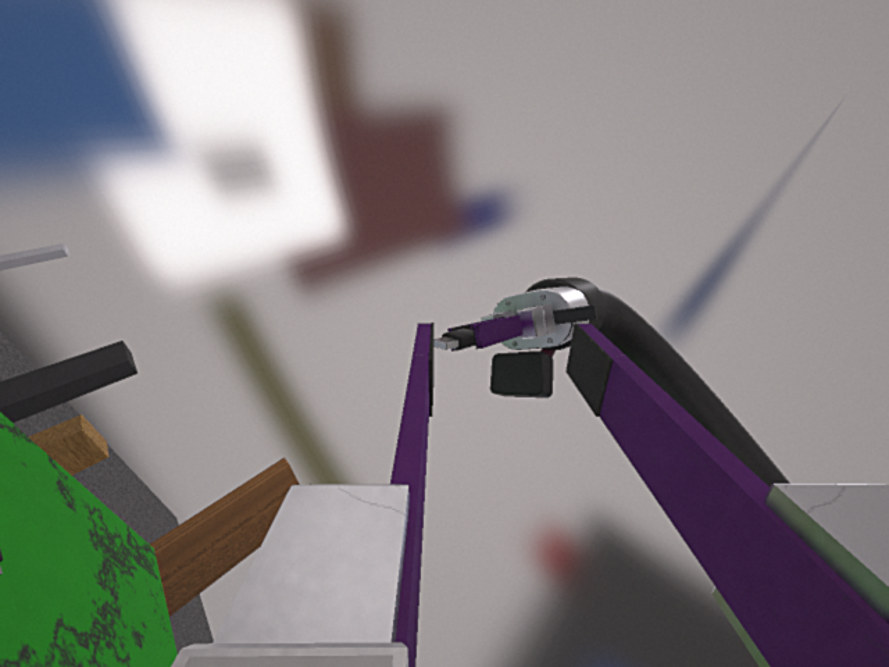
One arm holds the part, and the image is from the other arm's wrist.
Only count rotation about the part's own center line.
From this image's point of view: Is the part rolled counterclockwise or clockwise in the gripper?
clockwise
